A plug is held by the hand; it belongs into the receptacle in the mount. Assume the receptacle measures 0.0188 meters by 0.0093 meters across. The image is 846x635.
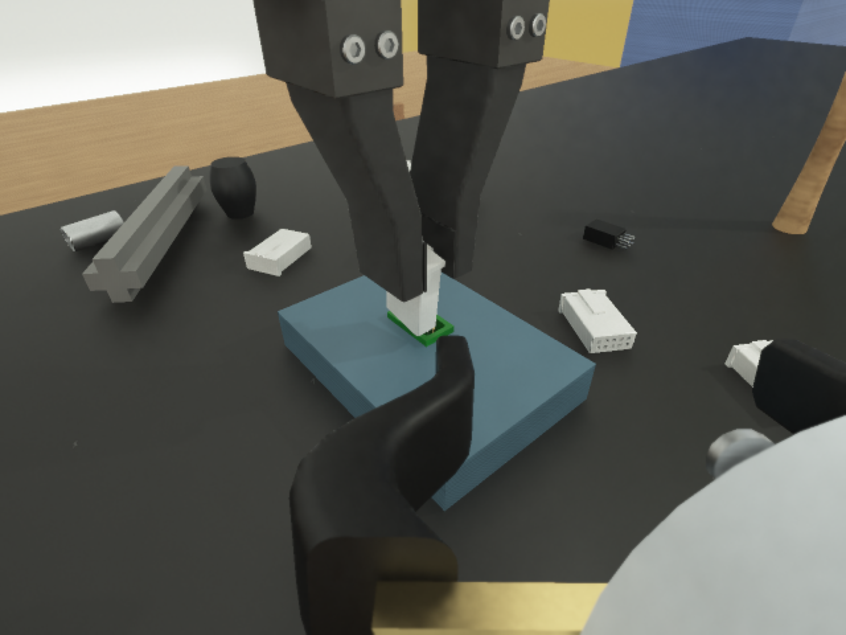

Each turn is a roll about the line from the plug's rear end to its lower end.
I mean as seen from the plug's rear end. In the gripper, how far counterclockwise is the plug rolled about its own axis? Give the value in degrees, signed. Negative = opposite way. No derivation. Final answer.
0
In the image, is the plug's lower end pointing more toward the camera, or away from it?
away
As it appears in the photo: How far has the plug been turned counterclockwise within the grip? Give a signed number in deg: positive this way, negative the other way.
0
